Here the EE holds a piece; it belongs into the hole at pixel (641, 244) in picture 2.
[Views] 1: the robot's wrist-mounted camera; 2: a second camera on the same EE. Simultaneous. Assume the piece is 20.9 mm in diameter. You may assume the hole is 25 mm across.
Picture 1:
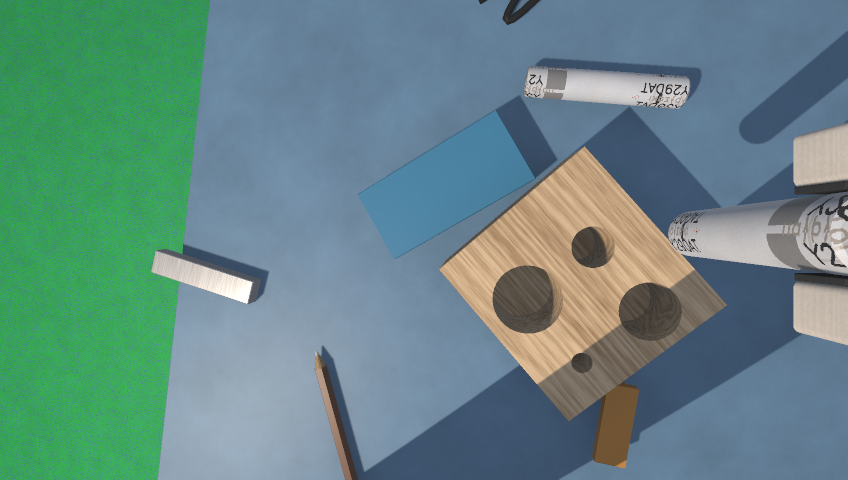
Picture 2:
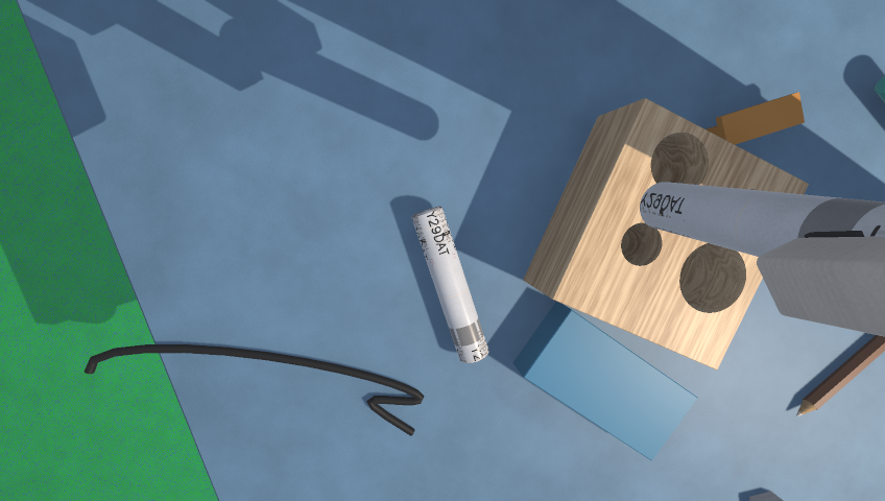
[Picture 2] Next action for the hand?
Tilt the piece's back end 5° toward the top of the picture, pivoting on its leading end. Move the piece 21 mm toward the bottom of the picture and 25 mm to the far side. Then slide it straight in.
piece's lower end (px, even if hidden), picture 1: [691, 233]
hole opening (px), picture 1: [593, 247]
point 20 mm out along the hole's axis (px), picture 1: [602, 250]
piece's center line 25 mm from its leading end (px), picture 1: [717, 233]
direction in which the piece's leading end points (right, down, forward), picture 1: [0.22, 0.00, 0.98]
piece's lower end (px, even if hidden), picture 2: [660, 205]
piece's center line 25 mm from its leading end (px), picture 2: [698, 212]
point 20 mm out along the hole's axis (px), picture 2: [663, 248]
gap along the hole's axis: 50 mm
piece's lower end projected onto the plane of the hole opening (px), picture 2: [605, 203]
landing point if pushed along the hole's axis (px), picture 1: [648, 229]
